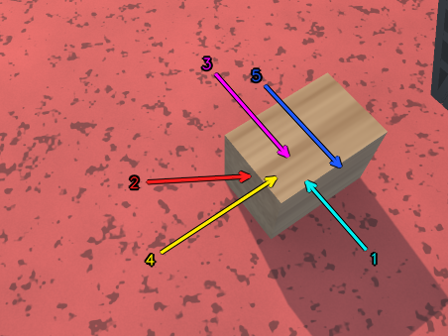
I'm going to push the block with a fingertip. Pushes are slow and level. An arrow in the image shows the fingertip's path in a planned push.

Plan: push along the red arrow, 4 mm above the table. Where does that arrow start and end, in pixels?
From (148, 182) to (248, 176)

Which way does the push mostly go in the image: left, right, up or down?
right

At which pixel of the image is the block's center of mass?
(298, 158)

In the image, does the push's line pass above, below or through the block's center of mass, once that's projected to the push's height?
Through it

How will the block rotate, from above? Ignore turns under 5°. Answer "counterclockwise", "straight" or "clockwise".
straight
